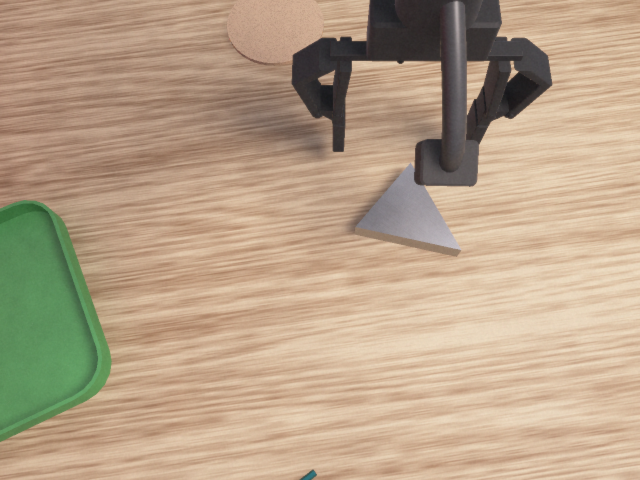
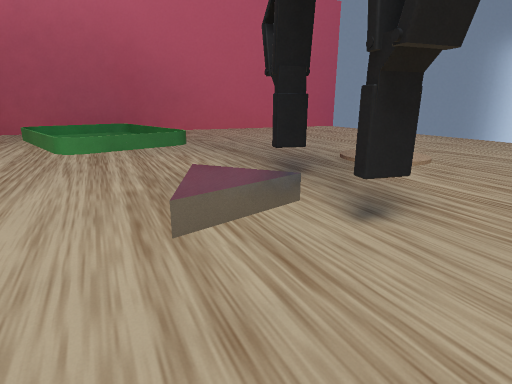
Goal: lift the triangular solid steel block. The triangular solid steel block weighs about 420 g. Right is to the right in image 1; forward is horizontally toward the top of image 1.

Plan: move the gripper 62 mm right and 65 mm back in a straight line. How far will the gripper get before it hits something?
All the way
